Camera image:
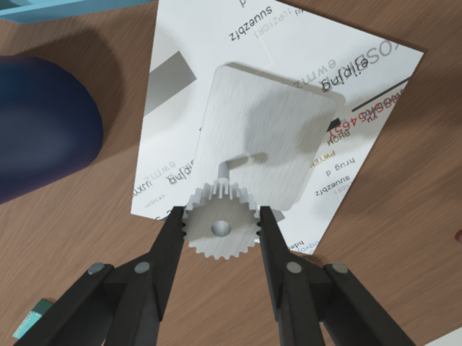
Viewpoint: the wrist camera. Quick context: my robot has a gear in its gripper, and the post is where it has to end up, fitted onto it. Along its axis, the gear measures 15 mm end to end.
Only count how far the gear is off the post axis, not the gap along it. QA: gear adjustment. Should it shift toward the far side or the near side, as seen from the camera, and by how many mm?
Far side, 3.0 mm
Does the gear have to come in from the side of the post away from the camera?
No
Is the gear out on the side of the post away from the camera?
No
